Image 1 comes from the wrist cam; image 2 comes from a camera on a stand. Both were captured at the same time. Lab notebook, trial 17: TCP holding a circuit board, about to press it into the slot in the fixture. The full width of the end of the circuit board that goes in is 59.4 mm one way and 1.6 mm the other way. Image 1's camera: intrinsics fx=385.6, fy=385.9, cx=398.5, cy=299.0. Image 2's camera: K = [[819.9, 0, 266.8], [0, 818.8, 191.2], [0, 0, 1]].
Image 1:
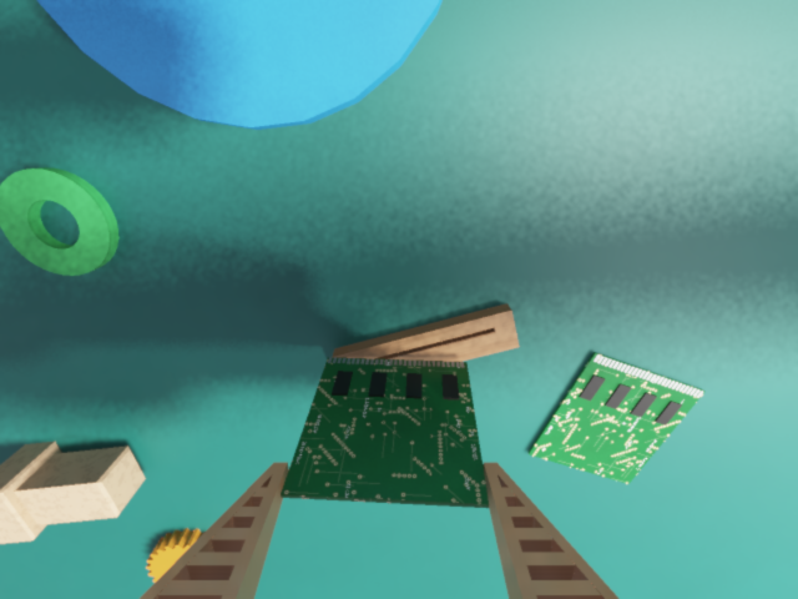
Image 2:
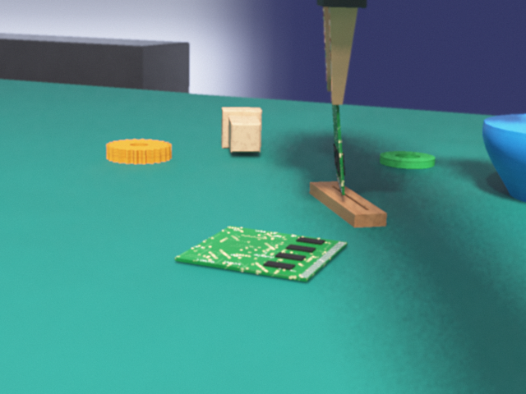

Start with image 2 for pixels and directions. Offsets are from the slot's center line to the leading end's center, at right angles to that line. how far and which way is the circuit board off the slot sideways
5 mm left
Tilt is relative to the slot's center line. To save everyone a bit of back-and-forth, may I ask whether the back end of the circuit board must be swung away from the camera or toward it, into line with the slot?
Toward
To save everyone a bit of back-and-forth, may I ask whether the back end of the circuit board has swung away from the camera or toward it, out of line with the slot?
Away
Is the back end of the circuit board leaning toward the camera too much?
No
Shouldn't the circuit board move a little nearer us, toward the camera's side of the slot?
Yes
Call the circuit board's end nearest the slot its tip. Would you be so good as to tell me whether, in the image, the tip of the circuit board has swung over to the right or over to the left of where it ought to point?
It has swung 6° over to the right.
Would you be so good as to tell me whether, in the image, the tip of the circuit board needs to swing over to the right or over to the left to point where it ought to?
It needs to swing 6° over to the left.
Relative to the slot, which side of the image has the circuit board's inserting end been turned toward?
Right
